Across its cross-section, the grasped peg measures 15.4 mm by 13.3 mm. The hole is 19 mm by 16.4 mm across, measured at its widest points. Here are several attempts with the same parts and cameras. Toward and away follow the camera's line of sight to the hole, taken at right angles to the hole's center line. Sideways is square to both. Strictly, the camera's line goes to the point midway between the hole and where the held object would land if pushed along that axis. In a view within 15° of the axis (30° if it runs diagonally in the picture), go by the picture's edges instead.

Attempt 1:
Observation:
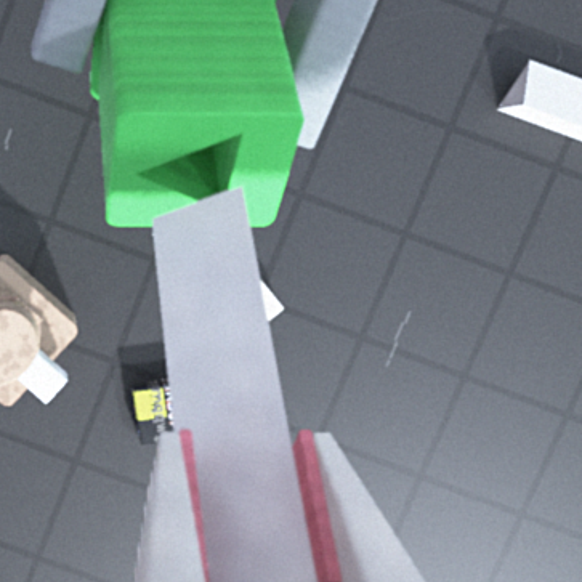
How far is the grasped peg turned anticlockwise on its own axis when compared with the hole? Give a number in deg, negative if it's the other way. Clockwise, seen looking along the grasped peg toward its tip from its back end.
0.0

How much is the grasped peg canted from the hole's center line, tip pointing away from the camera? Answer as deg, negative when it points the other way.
0.0

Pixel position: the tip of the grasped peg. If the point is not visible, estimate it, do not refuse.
[206, 218]

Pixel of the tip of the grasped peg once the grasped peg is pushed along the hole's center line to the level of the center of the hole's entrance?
[200, 174]

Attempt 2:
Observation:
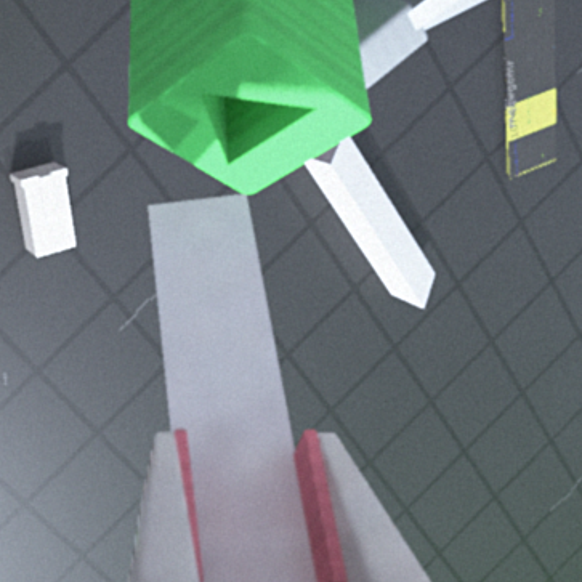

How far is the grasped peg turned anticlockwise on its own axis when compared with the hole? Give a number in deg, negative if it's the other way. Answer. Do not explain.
17.3

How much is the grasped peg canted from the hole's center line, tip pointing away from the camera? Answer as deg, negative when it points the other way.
5.3

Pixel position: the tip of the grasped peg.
[197, 218]

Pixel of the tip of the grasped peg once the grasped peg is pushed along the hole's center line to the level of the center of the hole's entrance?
[196, 152]

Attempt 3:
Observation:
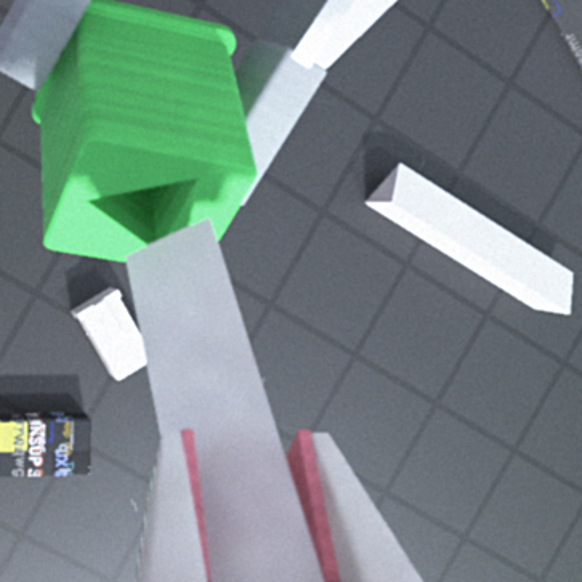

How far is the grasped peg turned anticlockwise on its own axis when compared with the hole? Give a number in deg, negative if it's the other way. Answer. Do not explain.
14.5

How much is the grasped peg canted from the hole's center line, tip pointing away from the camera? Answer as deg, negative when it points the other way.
6.7

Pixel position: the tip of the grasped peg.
[177, 253]

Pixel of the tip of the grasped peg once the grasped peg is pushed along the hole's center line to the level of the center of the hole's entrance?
[173, 223]

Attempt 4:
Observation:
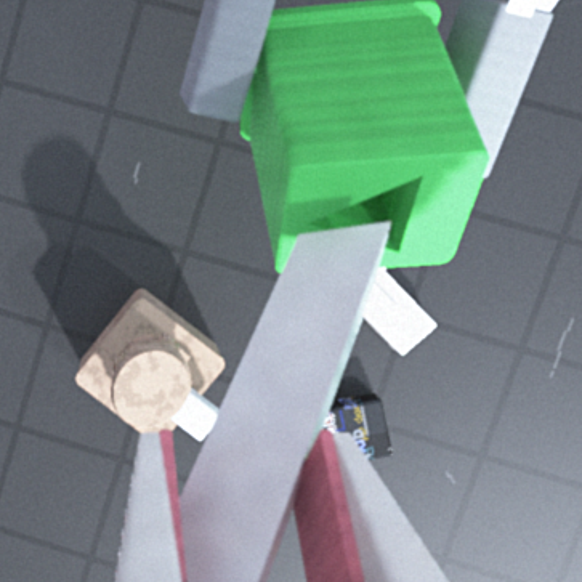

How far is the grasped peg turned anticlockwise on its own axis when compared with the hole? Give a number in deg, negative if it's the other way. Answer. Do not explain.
-0.3

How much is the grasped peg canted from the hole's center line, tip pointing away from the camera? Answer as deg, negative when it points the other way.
14.2

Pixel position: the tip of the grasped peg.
[353, 249]

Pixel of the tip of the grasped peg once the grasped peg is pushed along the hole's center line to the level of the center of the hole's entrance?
[345, 221]

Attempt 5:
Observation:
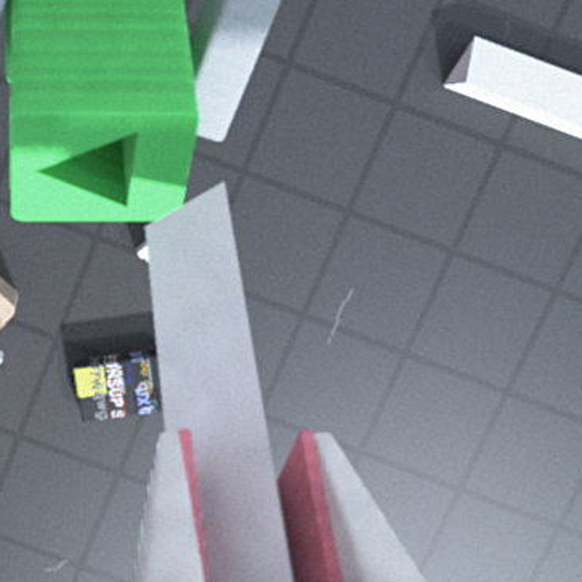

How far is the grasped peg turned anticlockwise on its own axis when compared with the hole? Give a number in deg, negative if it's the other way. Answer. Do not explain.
13.3

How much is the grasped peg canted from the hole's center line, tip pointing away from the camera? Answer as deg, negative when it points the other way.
3.0

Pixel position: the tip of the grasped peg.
[199, 218]

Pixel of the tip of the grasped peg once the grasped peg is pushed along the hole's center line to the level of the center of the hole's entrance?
[194, 174]

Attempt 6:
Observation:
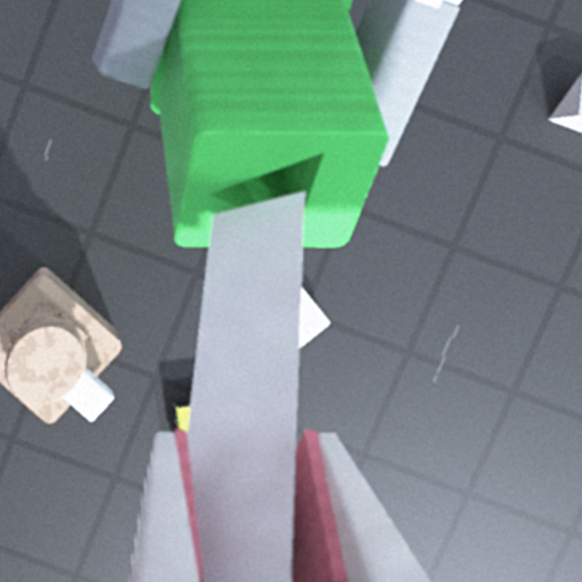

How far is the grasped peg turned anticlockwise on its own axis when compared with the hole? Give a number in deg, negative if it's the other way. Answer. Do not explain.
2.7

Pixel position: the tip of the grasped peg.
[268, 221]

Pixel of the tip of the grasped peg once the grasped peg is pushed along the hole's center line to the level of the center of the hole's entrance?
[264, 202]

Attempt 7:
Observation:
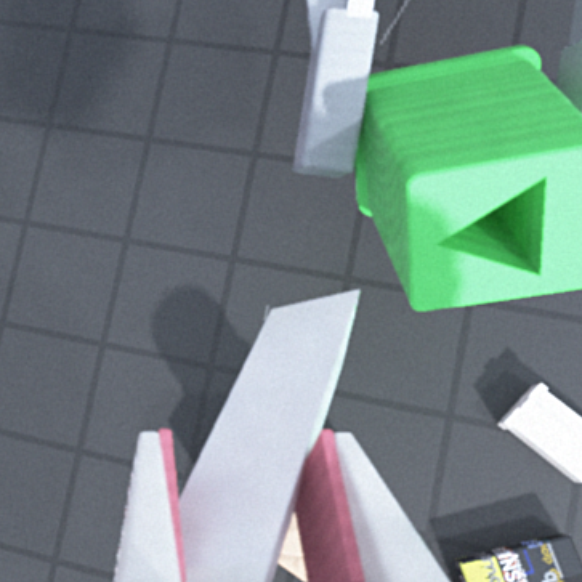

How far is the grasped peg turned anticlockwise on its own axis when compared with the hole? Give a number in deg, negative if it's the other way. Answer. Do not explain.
-14.8

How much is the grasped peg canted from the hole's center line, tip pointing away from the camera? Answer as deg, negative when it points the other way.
15.8

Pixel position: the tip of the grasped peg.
[323, 322]

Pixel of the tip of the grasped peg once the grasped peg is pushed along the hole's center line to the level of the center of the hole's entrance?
[320, 310]

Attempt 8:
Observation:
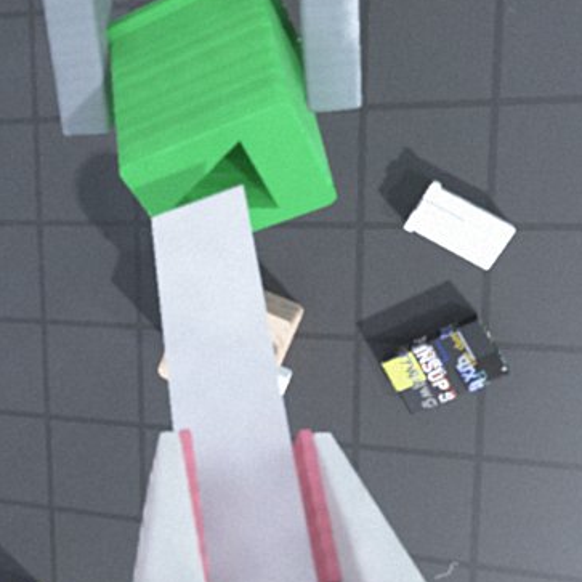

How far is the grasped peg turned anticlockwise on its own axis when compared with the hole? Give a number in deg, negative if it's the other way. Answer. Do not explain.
-31.2

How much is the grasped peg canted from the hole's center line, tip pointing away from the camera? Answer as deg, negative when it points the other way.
0.0

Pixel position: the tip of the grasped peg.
[206, 218]

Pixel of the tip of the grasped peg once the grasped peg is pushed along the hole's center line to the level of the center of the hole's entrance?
[199, 174]
